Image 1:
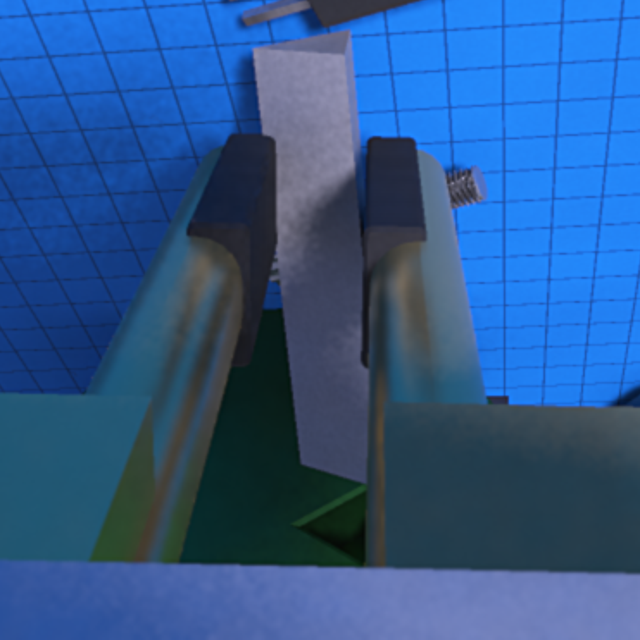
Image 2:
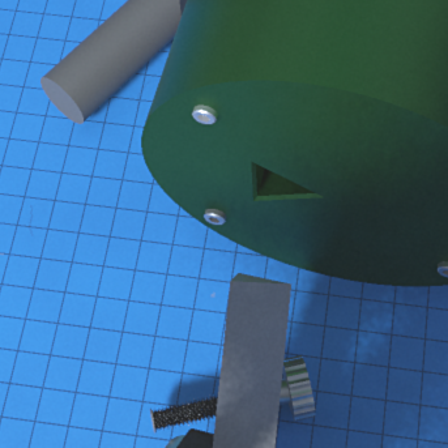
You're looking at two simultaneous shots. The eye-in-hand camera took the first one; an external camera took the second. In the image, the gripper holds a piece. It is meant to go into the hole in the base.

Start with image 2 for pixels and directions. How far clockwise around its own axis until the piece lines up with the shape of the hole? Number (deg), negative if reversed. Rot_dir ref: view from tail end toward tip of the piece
-1
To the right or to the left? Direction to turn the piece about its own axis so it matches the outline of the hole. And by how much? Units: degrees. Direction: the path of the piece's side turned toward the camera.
Left, 1 degree
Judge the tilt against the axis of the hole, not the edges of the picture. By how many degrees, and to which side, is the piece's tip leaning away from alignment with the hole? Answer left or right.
9 degrees, left
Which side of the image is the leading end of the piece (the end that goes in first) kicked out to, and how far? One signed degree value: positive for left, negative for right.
9°
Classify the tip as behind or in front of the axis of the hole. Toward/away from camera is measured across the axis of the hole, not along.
Behind
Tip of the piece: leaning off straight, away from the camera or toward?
Toward
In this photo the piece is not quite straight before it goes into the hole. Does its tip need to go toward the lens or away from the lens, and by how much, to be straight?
Away from the lens, 31°
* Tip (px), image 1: (356,461)
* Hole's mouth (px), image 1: (358,524)
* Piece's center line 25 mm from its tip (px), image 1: (342,315)
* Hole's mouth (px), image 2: (276,186)
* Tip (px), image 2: (253,279)
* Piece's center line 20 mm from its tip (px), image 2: (243,370)
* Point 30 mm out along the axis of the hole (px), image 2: (243,306)
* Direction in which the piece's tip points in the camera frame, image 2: [0.11, -0.99, 0.09]
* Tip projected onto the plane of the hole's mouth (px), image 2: (277,189)
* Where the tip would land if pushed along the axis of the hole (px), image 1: (355,519)
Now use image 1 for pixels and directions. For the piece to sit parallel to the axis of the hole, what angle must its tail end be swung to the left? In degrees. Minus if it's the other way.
-6
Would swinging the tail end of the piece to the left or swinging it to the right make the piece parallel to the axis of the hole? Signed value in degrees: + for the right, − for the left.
6
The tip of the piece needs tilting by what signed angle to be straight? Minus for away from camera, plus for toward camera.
-32°
